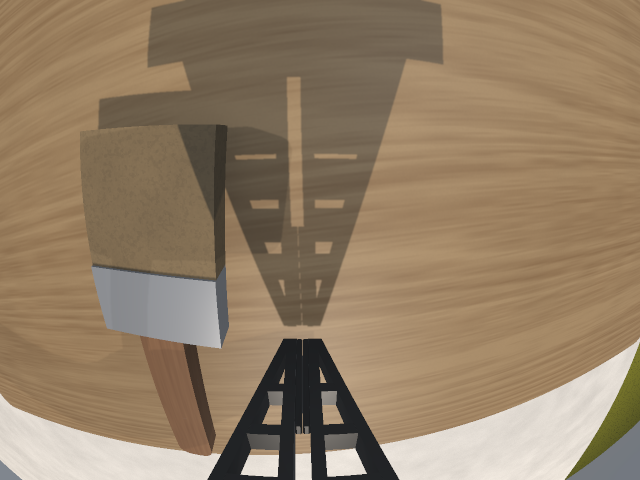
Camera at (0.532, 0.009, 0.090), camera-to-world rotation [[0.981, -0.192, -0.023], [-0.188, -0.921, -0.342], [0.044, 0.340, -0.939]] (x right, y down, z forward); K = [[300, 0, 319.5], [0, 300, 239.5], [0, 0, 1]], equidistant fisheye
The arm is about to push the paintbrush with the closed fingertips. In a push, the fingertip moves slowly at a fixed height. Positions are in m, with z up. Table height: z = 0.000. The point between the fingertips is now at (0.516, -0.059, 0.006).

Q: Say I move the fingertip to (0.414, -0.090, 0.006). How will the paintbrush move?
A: It slides, and turns clockwise by about 30° (seen from above).
